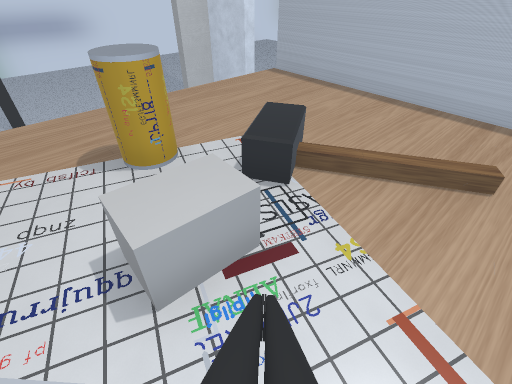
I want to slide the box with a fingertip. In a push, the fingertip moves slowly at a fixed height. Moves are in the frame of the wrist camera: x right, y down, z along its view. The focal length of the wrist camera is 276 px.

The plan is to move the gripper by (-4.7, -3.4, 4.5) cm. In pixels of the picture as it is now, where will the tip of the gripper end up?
(196, 232)

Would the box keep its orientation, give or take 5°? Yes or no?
Yes

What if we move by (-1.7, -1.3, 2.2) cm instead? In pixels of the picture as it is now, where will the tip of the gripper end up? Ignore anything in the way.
(235, 273)

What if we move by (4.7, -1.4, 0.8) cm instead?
(343, 277)

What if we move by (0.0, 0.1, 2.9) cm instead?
(262, 289)
